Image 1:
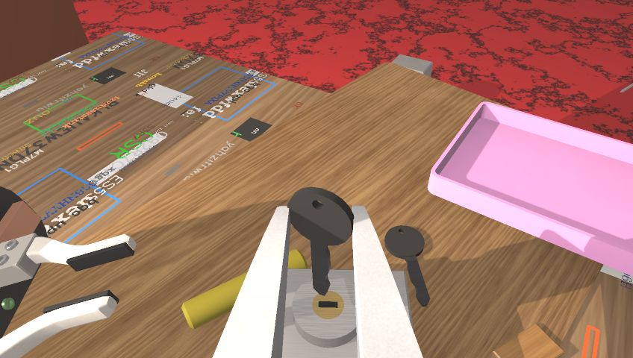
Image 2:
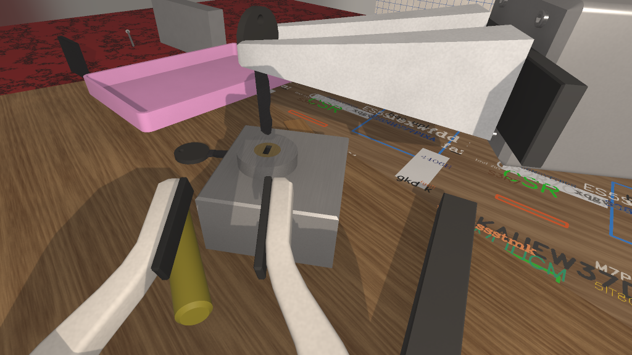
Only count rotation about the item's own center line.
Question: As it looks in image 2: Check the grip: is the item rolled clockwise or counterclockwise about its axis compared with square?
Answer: Clockwise
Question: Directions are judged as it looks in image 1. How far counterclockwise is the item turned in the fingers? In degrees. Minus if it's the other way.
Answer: -21
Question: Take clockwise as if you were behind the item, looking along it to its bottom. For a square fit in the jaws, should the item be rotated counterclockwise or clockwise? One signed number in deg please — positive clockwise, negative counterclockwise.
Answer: -21
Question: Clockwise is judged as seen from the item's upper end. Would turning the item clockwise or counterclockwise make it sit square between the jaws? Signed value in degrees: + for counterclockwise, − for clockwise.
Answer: 21
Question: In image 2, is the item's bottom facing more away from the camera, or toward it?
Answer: Away
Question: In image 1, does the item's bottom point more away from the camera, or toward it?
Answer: Away
